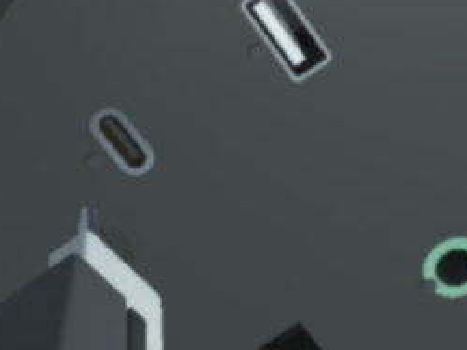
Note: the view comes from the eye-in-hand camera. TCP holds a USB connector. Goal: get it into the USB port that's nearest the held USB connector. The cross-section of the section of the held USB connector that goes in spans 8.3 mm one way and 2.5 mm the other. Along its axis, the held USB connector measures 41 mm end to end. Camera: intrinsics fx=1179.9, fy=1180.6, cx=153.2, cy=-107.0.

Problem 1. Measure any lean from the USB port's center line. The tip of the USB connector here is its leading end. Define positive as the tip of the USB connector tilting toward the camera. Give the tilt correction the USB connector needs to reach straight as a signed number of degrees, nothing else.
-6
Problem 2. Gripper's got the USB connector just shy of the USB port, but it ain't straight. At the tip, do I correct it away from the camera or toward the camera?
Away
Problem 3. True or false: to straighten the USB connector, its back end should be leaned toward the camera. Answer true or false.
true
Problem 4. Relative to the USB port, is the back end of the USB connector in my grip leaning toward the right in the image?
No
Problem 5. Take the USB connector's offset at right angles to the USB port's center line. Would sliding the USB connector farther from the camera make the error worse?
No
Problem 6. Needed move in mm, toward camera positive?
-1 mm
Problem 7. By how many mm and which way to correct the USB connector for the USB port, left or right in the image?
3 mm right
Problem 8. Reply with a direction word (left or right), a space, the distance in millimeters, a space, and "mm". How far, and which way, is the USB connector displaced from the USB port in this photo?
left 3 mm
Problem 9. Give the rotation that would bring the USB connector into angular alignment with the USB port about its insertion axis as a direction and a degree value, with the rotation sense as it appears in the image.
clockwise 6 deg
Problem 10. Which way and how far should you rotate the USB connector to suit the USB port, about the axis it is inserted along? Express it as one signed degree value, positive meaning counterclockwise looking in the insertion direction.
-6°
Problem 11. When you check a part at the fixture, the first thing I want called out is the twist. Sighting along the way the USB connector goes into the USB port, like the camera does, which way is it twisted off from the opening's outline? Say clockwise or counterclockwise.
counterclockwise
